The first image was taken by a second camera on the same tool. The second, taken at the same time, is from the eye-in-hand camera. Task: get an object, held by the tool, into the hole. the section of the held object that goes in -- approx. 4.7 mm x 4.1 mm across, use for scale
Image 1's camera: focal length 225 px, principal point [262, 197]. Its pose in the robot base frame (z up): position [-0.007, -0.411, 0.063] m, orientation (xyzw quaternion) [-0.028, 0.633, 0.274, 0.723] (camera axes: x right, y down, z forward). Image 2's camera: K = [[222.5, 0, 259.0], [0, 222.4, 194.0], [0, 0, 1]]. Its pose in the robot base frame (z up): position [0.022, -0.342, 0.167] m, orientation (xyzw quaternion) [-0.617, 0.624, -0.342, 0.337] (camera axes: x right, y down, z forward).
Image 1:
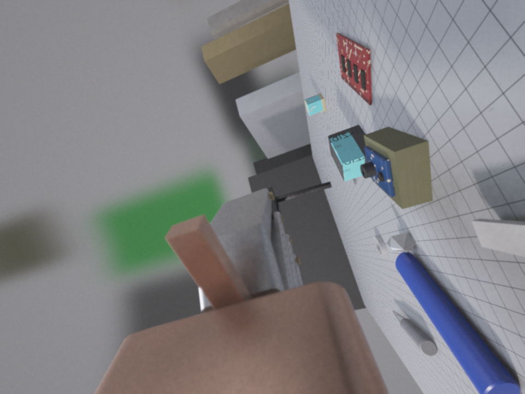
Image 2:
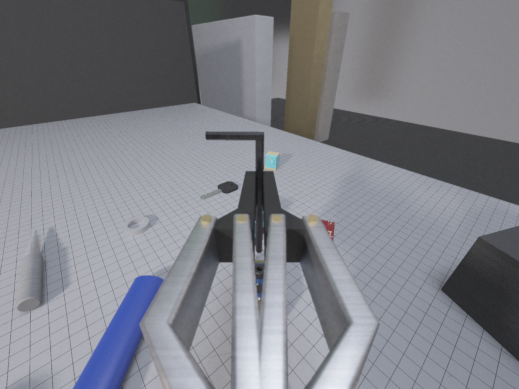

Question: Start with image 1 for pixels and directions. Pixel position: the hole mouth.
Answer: [362, 171]

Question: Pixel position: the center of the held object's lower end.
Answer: [331, 184]

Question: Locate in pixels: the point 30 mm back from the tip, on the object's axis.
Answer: [287, 196]

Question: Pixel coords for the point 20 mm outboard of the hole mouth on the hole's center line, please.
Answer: [332, 181]

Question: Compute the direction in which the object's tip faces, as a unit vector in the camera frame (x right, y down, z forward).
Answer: [0.93, -0.27, -0.26]

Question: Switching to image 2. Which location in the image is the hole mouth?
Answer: [259, 268]

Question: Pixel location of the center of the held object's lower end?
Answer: [259, 251]

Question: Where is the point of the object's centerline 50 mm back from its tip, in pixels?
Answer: [259, 188]

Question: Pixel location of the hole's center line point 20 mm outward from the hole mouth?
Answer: [259, 250]

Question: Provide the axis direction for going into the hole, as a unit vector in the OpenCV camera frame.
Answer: [0.00, 0.84, 0.54]

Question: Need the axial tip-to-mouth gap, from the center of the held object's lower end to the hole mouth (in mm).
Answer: 22 mm

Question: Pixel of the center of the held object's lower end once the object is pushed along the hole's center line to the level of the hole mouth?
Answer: [259, 271]

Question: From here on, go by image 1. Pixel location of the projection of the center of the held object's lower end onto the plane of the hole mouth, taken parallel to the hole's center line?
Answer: [364, 173]

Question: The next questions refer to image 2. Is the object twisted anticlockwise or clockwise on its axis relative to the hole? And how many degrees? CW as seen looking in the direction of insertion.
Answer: Hard to tell from this view: probably between 21° clockwise and 26° anticlockwise. A closer look or another angle would help.

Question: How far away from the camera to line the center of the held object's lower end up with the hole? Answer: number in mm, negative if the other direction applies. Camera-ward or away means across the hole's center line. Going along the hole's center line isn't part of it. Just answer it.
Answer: 2

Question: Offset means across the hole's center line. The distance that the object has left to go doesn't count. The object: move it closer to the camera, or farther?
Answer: Farther

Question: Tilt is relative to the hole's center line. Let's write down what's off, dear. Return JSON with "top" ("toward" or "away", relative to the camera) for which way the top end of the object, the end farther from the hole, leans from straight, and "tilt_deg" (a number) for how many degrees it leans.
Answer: {"top": "away", "tilt_deg": 4}

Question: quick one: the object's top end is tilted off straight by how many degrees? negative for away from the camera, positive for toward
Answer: -4°

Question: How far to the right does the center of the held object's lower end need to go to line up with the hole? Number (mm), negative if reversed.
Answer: 0
